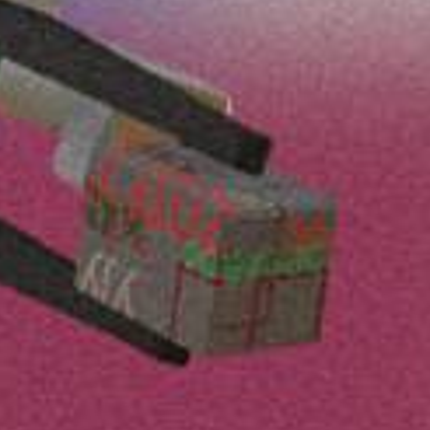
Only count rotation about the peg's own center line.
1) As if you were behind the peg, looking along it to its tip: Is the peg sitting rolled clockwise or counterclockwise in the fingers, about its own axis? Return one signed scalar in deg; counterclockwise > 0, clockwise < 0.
-18
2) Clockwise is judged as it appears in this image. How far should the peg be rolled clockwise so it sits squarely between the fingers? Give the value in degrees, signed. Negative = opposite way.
18
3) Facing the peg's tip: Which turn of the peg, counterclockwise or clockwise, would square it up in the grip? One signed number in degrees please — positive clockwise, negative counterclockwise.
18
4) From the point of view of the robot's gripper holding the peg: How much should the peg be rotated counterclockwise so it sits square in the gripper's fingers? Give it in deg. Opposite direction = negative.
18
